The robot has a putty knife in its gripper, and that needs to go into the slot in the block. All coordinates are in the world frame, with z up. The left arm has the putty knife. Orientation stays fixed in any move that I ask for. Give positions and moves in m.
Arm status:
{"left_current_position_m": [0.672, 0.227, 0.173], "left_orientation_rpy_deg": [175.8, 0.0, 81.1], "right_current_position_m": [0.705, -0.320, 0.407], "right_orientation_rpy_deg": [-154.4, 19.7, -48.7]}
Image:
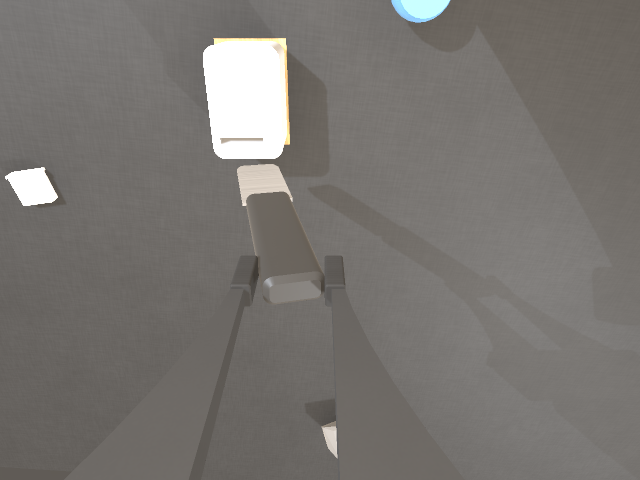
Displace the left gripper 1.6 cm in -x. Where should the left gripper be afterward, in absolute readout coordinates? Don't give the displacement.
[0.656, 0.227, 0.173]
